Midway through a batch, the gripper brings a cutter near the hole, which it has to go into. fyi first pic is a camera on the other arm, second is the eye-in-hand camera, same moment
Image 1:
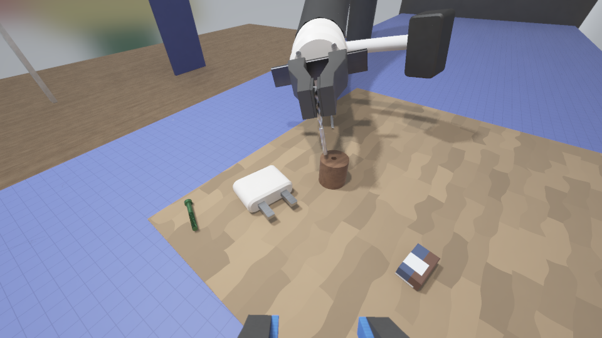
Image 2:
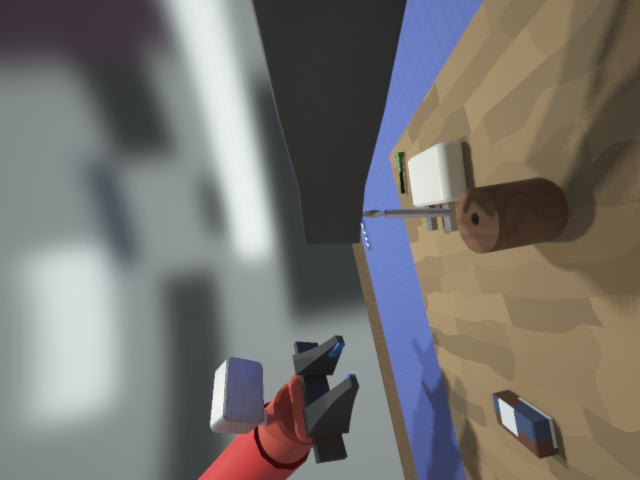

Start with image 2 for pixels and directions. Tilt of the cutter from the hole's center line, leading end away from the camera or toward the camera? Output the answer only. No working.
toward
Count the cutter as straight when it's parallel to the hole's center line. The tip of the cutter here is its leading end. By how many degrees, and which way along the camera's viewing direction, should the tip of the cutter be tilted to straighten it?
7° away from the camera
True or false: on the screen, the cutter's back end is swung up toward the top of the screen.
True
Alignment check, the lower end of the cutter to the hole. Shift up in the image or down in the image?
down
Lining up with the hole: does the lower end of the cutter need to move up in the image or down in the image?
down
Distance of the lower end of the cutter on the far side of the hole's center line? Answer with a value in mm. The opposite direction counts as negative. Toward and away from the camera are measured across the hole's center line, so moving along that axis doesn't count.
7
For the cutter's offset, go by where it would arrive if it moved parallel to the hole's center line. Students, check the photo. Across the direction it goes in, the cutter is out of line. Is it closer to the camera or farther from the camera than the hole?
Farther
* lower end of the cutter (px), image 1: [325, 154]
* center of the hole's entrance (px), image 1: [334, 158]
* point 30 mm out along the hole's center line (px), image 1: [337, 128]
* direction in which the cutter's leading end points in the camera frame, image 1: [0.20, 0.75, 0.62]
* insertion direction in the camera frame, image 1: [0.01, 0.75, 0.67]
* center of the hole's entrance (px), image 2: [474, 219]
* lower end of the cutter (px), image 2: [450, 212]
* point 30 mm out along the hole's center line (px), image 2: [400, 231]
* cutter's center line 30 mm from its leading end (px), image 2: [376, 213]
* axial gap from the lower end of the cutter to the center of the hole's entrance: 5 mm
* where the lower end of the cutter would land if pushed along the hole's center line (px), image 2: [462, 210]
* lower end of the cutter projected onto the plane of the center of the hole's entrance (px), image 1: [325, 159]
